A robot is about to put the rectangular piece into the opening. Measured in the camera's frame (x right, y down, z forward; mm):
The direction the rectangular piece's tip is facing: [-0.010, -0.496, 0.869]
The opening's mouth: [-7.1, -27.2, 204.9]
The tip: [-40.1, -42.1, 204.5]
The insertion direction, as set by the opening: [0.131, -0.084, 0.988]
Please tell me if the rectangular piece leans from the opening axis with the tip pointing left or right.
Left

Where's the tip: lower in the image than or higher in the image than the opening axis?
Higher

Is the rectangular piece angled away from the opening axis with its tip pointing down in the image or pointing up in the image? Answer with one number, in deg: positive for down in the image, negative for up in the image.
-25

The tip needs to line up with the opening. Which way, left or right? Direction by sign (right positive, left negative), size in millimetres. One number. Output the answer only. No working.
+33
